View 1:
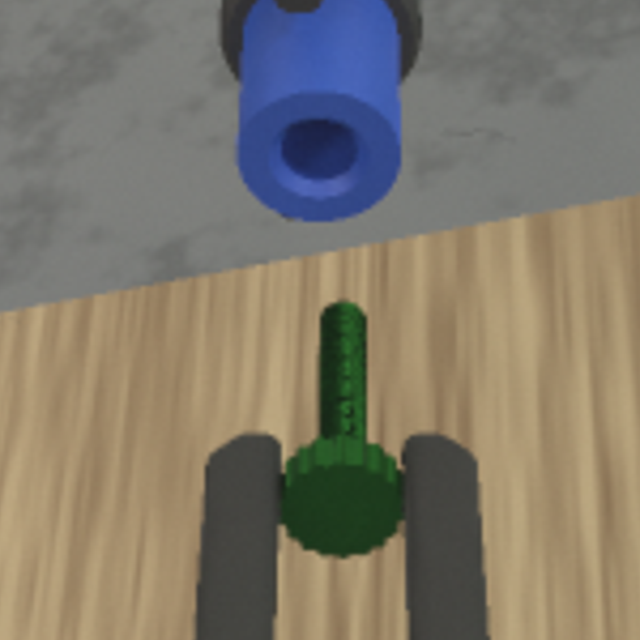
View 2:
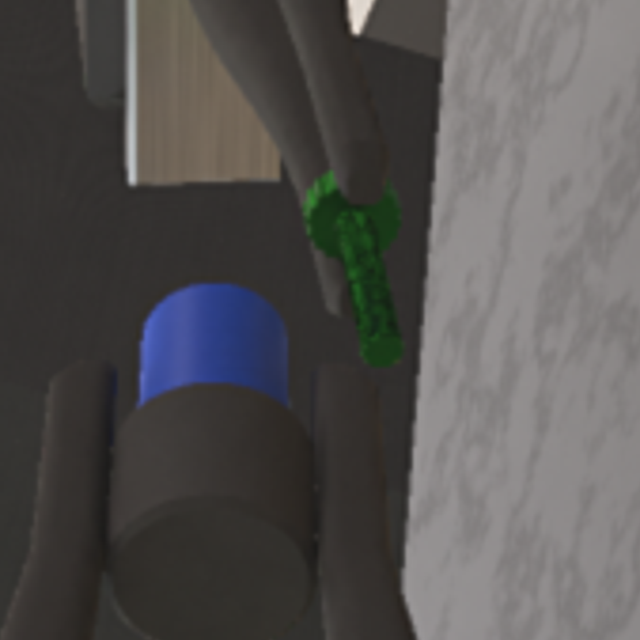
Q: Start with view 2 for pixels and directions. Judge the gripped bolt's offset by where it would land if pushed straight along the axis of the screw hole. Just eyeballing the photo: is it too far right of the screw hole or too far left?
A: It's too far right.
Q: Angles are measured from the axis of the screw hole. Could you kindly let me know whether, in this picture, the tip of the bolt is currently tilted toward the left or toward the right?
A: The tip is tilted toward the right.
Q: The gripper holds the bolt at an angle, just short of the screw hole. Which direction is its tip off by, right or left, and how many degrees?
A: Right, 4.9 degrees
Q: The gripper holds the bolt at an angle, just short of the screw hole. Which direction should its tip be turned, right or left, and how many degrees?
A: Left, 4.9 degrees
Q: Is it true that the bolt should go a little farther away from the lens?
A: No
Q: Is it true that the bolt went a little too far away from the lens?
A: Yes
